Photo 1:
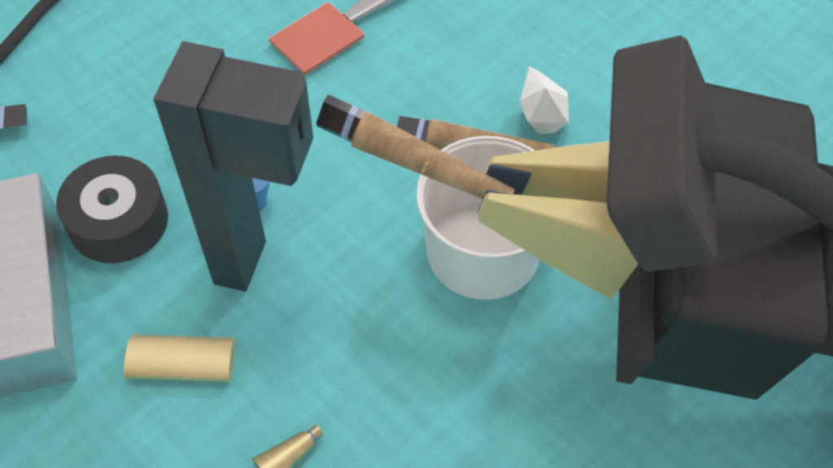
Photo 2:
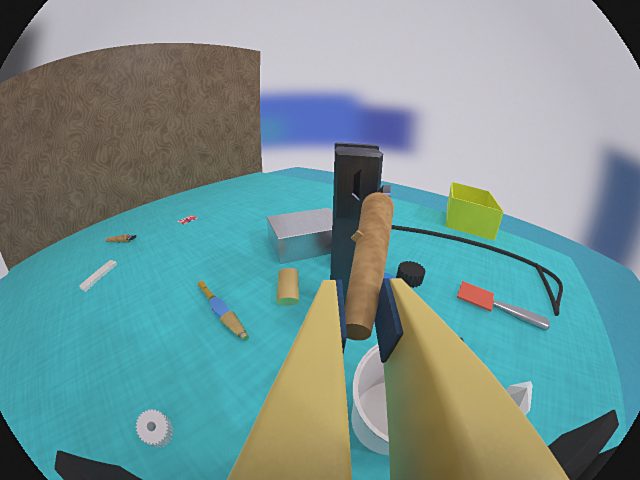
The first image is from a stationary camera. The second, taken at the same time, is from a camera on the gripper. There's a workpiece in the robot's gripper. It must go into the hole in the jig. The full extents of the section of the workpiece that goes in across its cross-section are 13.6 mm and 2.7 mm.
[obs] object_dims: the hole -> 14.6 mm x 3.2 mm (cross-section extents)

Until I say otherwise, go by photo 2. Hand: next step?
Tilt the workpiece's back end 9 degrees right and 9 degrees up in the image, pivoting on its leading end. Roll it 33 degrees counterclockwise, as seen from its back end. Move the workpiece 11 mm left and 2 mm up in the image. Then push it straight in.
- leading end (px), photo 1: (320, 111)
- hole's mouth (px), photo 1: (300, 129)
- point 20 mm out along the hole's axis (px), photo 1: (354, 140)
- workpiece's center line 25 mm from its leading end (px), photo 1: (382, 139)
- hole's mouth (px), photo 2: (356, 184)
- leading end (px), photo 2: (379, 192)
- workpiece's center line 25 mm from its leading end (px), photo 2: (376, 218)
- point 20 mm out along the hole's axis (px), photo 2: (358, 195)
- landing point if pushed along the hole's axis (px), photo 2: (378, 190)
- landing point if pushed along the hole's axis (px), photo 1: (311, 109)
